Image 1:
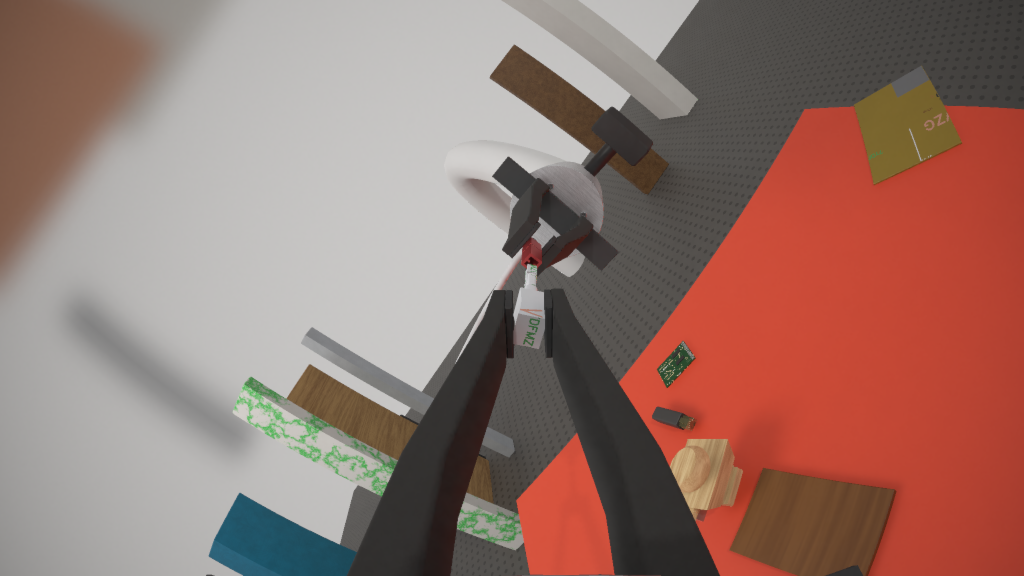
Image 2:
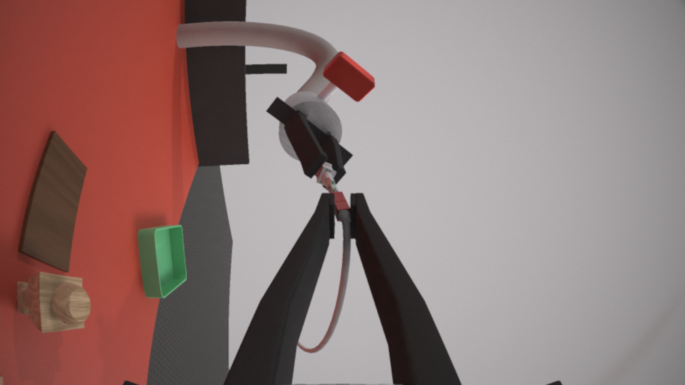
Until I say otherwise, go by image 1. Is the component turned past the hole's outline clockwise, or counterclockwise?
counterclockwise
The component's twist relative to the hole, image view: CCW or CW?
CCW
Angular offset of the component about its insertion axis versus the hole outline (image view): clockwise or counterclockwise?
counterclockwise
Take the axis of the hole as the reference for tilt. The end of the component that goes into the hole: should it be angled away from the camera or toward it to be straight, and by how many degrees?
Away from the camera, 2°
